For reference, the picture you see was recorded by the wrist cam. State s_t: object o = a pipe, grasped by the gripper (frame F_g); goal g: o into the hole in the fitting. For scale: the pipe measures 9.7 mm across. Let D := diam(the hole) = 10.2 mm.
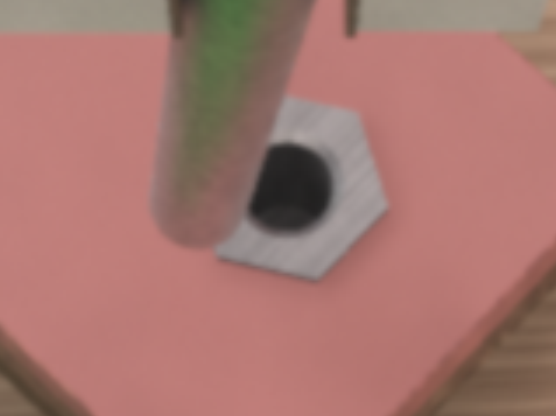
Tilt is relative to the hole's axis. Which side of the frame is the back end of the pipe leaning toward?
Right

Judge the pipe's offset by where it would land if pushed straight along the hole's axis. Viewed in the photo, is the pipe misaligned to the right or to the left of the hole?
Left

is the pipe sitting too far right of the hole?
no

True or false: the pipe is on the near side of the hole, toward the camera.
True

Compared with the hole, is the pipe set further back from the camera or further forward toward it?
Further forward

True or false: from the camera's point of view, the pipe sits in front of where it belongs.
True
